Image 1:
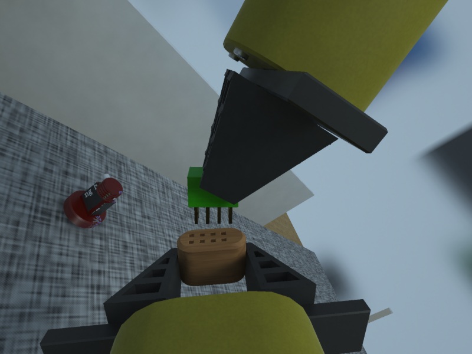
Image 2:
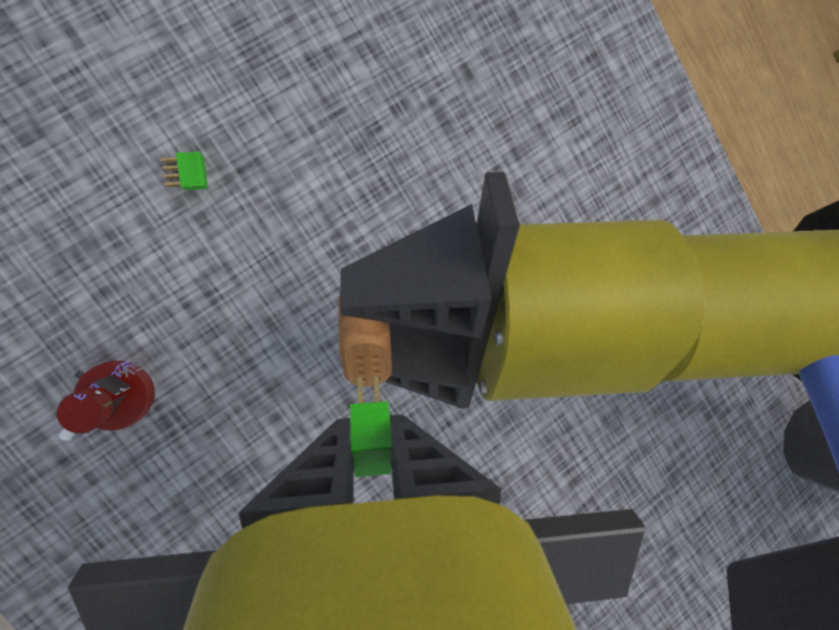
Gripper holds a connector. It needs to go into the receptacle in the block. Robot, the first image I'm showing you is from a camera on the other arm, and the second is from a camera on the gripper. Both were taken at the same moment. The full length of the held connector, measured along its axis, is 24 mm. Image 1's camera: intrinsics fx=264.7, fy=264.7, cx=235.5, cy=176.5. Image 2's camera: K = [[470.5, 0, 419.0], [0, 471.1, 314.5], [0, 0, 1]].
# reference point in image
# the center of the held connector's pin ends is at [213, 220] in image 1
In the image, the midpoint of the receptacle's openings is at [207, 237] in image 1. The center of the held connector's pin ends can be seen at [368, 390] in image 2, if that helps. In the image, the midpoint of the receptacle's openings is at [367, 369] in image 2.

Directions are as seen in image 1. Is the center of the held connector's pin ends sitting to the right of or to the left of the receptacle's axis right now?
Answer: Right
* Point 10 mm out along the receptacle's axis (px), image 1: [206, 219]
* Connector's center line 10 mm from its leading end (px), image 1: [213, 200]
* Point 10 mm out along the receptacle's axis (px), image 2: [369, 396]
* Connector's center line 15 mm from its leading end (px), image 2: [370, 434]
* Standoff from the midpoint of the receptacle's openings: 9 mm
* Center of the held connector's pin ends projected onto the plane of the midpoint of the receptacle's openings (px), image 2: [367, 364]
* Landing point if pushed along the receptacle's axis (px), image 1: [214, 236]
